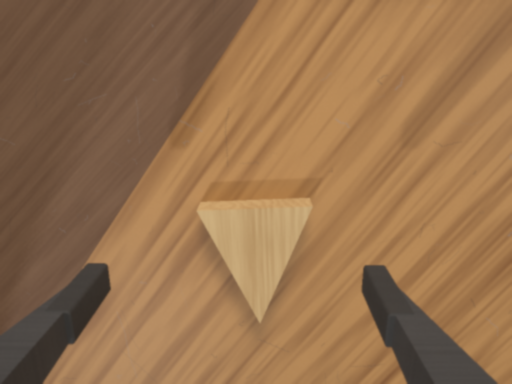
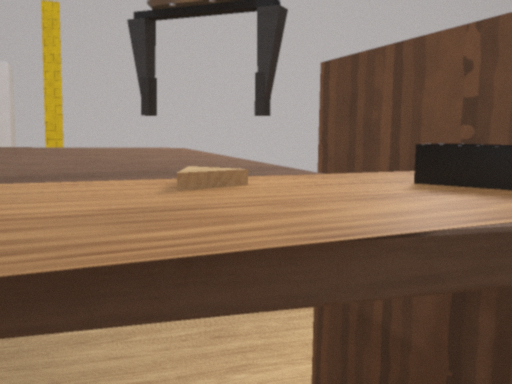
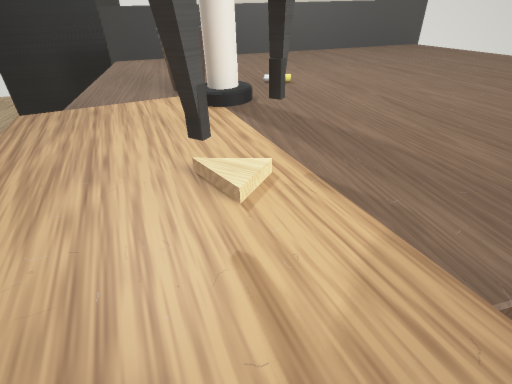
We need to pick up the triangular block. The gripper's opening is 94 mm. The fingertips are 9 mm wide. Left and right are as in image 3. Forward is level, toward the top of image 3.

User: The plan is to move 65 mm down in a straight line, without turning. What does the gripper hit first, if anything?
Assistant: The table
